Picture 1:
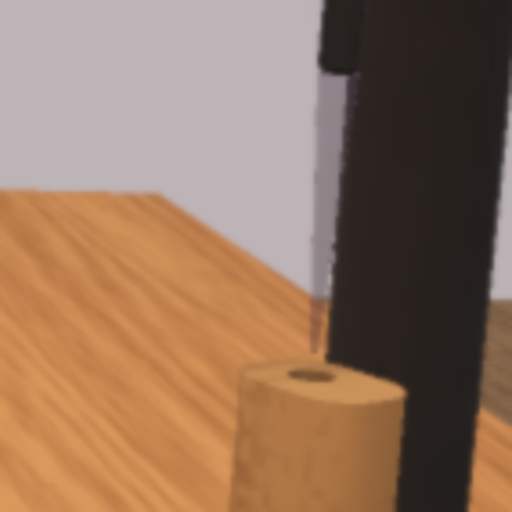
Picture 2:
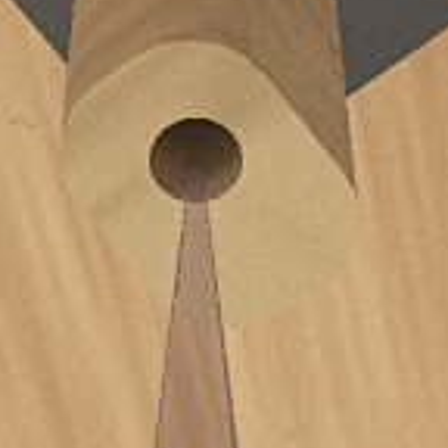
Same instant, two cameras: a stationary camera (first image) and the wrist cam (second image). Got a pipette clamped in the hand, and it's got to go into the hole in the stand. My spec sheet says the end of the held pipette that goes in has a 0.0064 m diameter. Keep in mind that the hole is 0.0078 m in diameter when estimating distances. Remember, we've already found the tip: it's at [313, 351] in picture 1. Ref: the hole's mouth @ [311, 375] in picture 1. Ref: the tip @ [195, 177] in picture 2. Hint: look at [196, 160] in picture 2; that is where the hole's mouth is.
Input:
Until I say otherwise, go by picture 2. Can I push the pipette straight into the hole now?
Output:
Yes. It's lined up and straight, so guide it straight in.
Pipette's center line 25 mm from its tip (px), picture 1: [327, 196]
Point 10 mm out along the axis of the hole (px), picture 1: [317, 314]
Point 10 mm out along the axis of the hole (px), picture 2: [196, 219]
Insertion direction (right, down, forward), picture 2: [0.00, -0.64, 0.77]
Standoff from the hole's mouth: 4 mm
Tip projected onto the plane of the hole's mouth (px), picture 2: [195, 155]
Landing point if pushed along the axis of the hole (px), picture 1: [311, 375]
